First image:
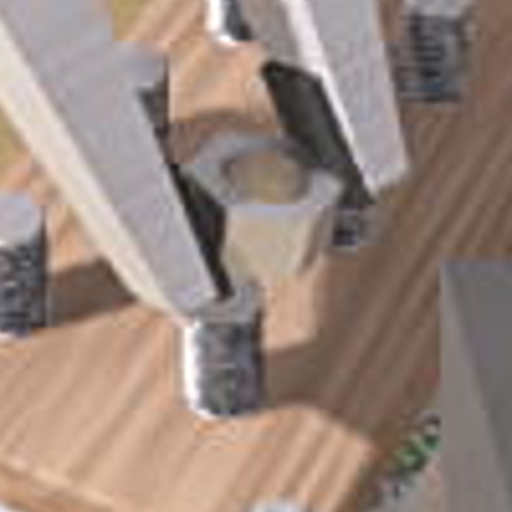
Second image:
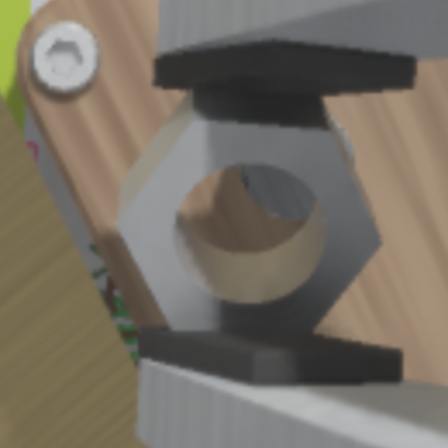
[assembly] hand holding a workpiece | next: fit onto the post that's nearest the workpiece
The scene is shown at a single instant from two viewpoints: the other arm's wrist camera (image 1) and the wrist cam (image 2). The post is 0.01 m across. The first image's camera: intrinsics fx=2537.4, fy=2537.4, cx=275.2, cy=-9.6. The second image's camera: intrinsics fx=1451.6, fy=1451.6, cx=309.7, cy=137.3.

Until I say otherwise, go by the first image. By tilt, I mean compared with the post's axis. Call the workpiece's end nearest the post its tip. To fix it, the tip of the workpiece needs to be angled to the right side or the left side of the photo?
It needs to be angled to the right side.

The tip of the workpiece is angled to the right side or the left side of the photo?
It is angled to the left side.

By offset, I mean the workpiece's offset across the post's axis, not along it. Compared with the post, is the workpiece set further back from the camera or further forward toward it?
Further forward

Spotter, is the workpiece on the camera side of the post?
Yes

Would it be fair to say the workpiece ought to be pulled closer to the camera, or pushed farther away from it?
pushed

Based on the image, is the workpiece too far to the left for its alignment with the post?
No

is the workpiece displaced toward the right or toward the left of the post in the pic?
toward the right

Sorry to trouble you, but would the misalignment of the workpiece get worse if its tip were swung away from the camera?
No

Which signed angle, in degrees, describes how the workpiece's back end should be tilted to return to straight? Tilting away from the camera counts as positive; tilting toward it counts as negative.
-8°
